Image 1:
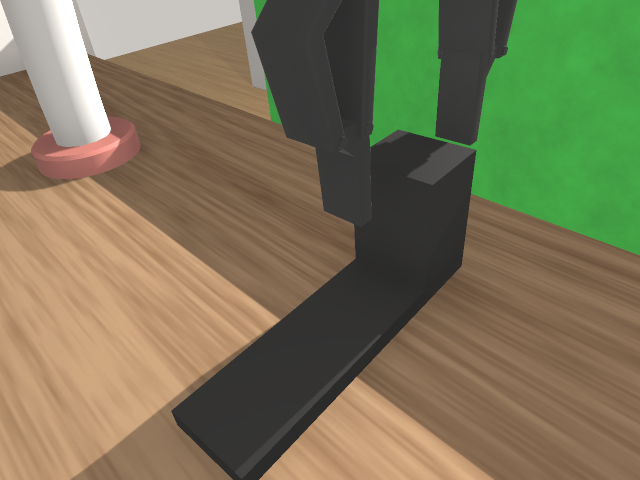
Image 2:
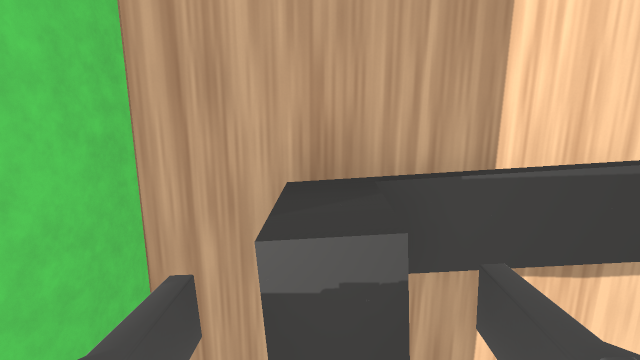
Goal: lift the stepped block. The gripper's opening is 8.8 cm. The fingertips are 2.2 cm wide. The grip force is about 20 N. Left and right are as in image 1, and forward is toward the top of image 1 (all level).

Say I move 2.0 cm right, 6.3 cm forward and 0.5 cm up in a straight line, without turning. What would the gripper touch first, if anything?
The stepped block
